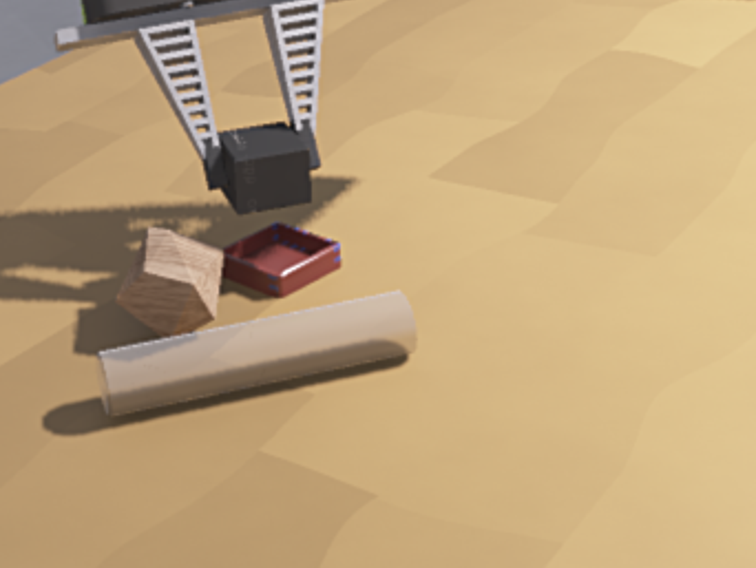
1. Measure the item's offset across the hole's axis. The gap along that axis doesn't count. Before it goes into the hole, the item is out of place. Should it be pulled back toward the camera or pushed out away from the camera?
Pushed out
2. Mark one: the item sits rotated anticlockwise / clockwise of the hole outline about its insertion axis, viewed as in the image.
clockwise
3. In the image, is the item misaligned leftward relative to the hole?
Yes
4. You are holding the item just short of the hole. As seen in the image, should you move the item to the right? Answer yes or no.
Yes
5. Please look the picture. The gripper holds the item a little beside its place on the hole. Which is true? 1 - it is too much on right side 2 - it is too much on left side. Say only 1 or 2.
2
